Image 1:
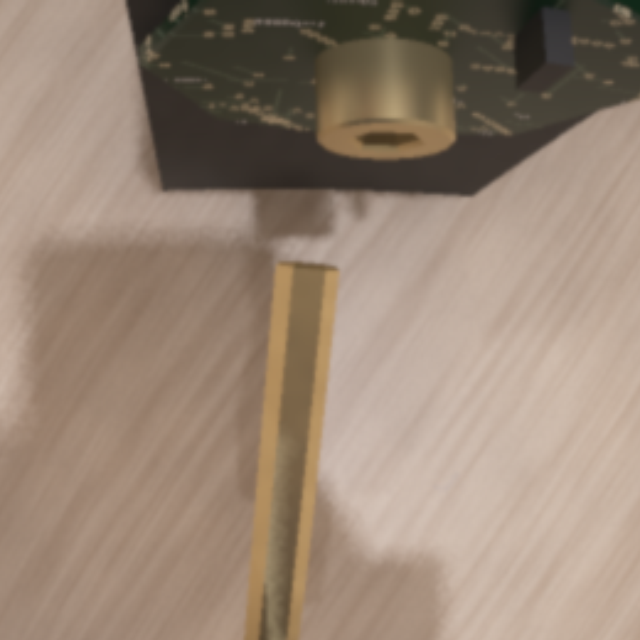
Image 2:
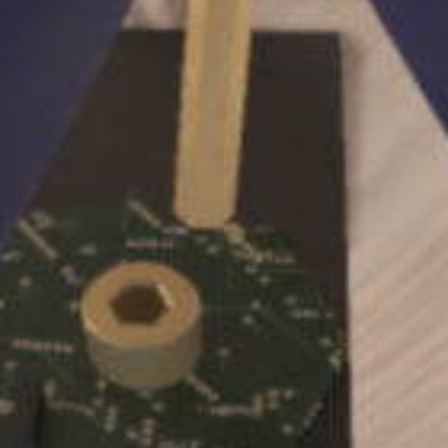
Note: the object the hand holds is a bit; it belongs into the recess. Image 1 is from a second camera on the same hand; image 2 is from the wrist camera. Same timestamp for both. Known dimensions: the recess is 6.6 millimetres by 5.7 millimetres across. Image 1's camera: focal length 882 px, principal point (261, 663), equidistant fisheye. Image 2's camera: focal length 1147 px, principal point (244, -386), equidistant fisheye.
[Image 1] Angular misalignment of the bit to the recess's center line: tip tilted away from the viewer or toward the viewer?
Toward
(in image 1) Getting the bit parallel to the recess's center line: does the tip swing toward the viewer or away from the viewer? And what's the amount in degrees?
Away, 12°
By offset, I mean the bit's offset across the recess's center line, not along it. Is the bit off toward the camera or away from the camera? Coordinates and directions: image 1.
away from the camera
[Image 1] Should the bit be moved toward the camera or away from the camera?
toward the camera
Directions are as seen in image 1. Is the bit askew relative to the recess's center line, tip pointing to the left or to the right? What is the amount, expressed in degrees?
Right, 7°
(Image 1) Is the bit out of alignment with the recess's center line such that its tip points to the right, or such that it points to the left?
Right
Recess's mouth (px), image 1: (386, 141)
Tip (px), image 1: (308, 263)
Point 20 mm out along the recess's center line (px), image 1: (391, 343)
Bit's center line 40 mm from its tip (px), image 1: (272, 629)
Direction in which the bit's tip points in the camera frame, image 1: [0.08, -0.87, -0.49]
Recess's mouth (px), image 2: (139, 302)
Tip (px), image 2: (203, 216)
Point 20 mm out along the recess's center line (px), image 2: (125, 183)
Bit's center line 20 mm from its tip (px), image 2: (216, 55)
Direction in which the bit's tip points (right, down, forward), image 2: [-0.08, 0.99, 0.08]
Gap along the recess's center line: 11.9 mm
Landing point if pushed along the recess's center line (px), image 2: (207, 283)
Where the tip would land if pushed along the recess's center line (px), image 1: (305, 148)
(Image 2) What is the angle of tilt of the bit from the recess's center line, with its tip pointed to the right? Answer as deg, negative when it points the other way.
-7
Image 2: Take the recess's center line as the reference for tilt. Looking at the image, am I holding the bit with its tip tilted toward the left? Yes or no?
Yes
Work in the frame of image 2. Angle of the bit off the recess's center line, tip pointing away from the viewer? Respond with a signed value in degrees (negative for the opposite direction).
-12
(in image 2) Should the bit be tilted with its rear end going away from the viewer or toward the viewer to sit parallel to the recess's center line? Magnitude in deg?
Toward, 12°
